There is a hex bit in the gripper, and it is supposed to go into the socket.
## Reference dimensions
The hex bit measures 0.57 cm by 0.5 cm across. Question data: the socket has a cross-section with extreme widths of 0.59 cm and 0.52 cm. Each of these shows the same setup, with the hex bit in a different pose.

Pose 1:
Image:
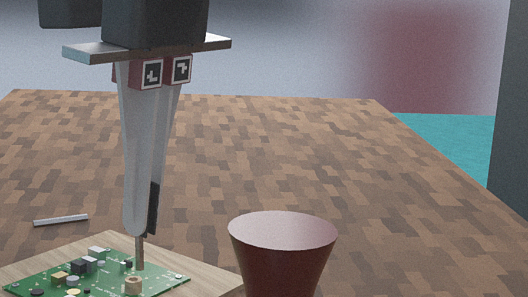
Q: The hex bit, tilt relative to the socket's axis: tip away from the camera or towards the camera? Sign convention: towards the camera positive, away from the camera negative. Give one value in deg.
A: +3

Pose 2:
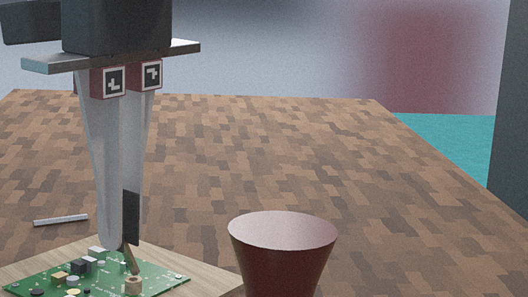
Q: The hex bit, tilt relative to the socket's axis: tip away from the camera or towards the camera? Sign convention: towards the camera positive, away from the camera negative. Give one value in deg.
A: -17

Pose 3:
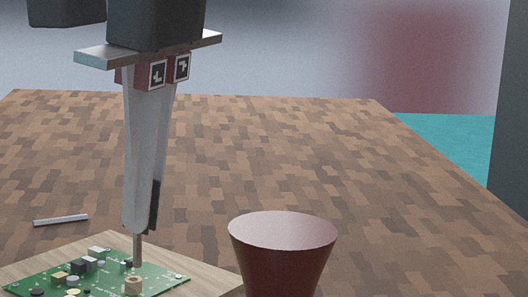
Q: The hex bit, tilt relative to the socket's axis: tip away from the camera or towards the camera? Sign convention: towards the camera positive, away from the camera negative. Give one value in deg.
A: +4

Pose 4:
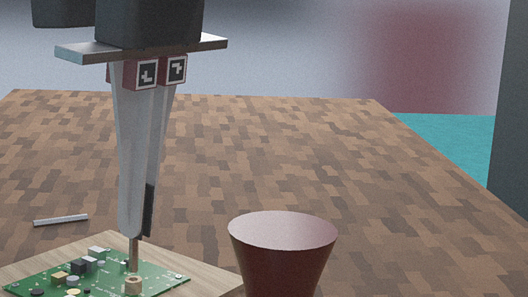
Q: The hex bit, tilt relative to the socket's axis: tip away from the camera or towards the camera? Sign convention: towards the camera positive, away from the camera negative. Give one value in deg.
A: 0

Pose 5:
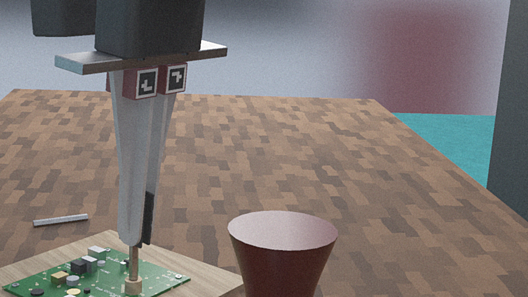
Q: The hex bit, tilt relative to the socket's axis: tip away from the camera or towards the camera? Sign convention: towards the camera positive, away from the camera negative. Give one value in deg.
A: 0

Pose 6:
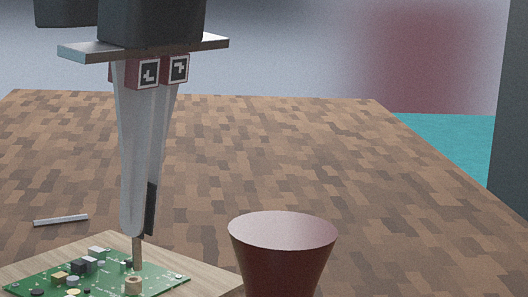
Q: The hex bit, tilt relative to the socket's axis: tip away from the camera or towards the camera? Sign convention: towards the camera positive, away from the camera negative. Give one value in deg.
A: 0

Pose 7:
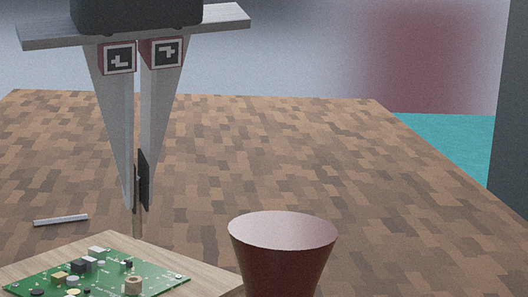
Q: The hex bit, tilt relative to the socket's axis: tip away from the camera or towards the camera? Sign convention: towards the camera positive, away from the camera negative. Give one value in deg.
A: -15

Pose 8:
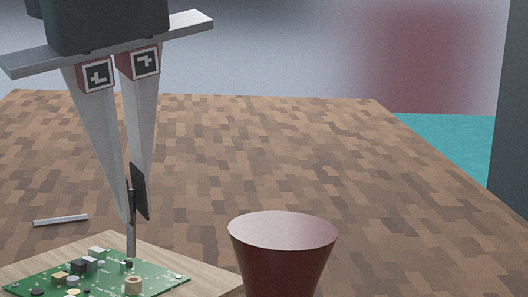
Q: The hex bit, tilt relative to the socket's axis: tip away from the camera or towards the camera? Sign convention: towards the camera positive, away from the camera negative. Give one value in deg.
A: +9
